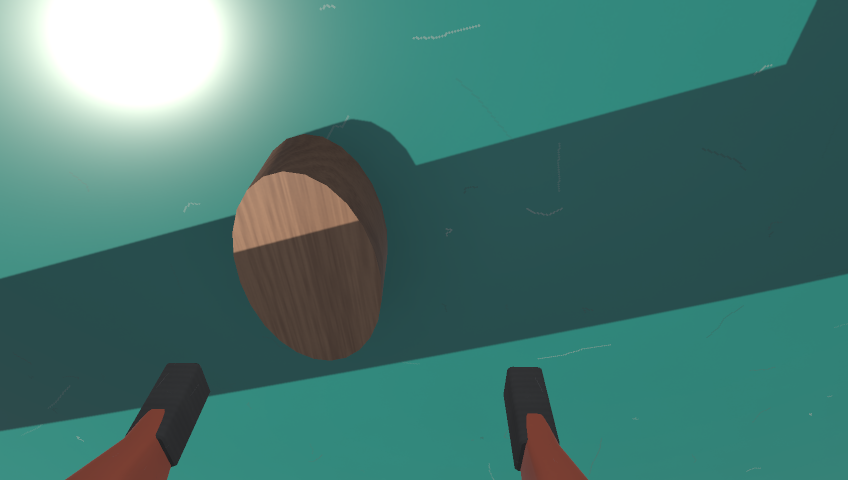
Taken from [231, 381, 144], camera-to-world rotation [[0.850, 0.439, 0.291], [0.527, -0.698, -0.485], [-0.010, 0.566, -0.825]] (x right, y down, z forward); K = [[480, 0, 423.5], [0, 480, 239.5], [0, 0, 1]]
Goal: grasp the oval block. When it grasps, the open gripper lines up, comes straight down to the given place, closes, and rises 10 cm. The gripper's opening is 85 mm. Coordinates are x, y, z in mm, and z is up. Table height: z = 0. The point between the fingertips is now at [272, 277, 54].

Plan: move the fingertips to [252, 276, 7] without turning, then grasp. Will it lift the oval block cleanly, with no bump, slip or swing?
Yes.
